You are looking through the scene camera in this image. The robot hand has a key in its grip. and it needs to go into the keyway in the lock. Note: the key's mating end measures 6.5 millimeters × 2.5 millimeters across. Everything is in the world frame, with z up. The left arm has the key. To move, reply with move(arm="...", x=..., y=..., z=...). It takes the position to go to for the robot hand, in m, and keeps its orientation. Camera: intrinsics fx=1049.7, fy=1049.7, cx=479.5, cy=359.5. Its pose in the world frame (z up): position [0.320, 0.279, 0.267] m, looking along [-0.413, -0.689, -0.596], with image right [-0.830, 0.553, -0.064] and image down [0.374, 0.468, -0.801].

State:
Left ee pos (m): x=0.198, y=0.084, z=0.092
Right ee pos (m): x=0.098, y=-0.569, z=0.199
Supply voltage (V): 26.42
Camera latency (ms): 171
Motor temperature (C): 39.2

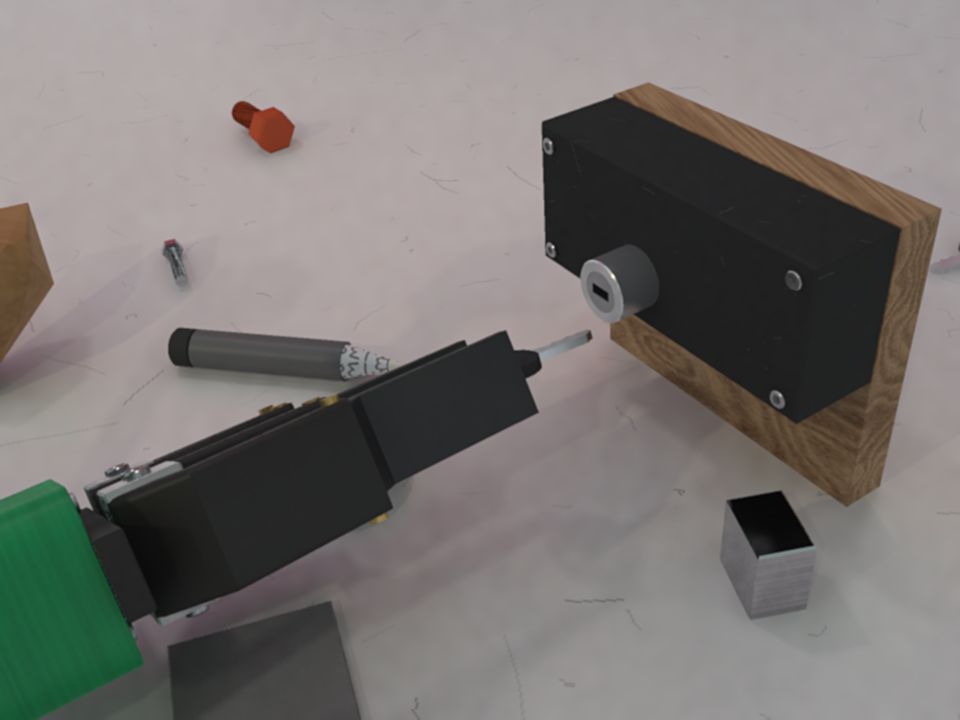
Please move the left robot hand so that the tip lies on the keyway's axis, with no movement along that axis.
move(arm="left", x=0.198, y=0.083, z=0.104)
